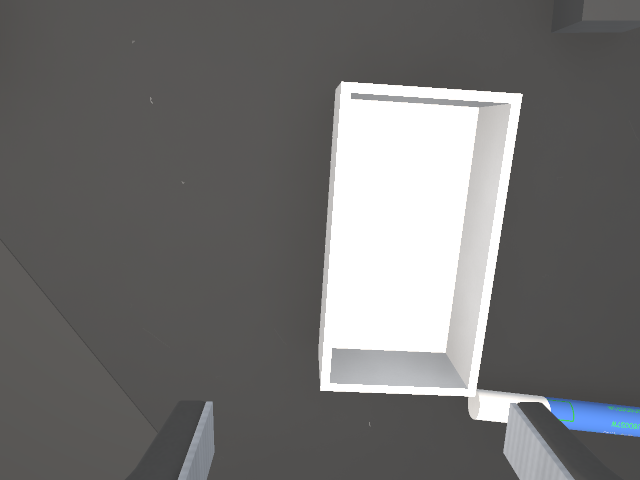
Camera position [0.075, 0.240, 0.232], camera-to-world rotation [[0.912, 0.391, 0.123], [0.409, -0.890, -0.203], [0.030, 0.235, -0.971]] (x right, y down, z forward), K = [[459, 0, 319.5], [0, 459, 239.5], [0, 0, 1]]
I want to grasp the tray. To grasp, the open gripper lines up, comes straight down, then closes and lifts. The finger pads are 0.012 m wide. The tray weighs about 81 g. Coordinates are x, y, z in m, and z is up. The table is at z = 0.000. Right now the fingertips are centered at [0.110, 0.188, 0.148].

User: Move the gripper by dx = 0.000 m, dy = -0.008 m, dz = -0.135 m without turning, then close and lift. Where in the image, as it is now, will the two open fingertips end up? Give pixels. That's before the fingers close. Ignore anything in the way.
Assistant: [260, 268] and [383, 270]

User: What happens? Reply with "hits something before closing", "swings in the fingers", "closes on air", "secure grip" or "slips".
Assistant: secure grip

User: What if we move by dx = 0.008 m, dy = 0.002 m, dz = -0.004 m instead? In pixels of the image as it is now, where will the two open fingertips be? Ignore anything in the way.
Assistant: [256, 421] and [534, 421]

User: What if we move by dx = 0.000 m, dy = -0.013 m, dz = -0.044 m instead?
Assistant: [226, 370] and [426, 371]

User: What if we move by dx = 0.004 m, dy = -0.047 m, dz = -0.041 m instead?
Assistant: [197, 467] and [391, 467]

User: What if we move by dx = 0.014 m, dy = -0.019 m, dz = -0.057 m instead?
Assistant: [265, 381] and [444, 382]

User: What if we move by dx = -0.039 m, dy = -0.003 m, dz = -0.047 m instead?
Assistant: [118, 292] and [325, 295]
